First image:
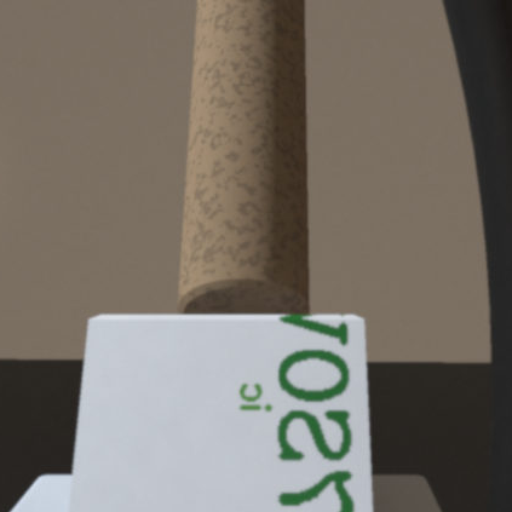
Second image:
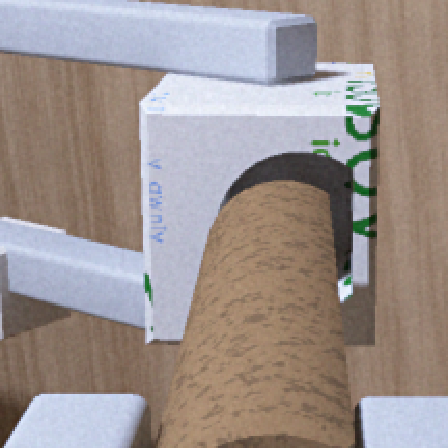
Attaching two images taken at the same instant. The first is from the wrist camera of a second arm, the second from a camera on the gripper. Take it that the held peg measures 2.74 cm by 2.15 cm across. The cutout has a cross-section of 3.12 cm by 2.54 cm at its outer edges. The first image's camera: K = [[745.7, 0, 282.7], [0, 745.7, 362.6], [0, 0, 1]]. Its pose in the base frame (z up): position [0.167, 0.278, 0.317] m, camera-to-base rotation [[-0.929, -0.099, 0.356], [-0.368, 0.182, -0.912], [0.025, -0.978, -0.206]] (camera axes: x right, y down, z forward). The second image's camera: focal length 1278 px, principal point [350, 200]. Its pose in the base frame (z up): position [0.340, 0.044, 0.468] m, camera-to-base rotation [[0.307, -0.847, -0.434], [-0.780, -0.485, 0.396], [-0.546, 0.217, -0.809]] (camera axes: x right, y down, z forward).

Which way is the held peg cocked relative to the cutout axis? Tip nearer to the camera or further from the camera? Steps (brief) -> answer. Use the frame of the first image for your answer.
Tip at [243, 316]
50 mm back along its center line: [248, 126]
If it were straight, that would be at [247, 121]
The difference has a component of 5.4 px further from the camera
At about 2.84 px/mm, that's 5.4 / 2.84 = 1.9 mm
Its rear end leans asin(1.9 / 50) = 2° that way, so its tip points nearer to the camera
=> nearer

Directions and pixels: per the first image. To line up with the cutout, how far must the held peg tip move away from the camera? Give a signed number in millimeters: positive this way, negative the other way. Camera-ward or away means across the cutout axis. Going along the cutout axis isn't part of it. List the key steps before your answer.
The first image: tip at [243, 316], cutout at [240, 371]
The second image: tip at [283, 254], cutout at [300, 233]
Let g be the gap along the axis, d the offset away from the first image's camera, and s the offset to the right in the first image
s ≈ 0.5 mm
In the first image it looks 11.4 mm out along the axis: 0.94 g - 0.35 d = 11.4
In the second image it looks -2.4 mm across the axis (right is positive): 0.98 d + 0.18 s = -2.4
Solving: g = 11.2 mm, d = -2.5 mm
=> 2.5

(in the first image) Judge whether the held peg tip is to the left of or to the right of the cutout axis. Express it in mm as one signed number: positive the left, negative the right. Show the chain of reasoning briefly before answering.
Tip at [243, 316], cutout at [240, 371]
Gap along the axis ≈ 11.3 mm
Pushed straight in, it lands at [242, 367]
Its miss has a component of 2.6 px to the right
Scale that way ≈ 4.91 px/mm
Offset = 2.6 / 4.91 = 0.5 mm
=> -0.5
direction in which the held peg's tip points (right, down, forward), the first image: [0.00, 0.92, -0.40]
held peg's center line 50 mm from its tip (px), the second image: [280, 354]
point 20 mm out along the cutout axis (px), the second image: [296, 264]
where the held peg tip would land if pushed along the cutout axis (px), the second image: [286, 237]

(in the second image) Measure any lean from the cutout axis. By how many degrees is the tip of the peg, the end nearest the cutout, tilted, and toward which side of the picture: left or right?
2° to the left
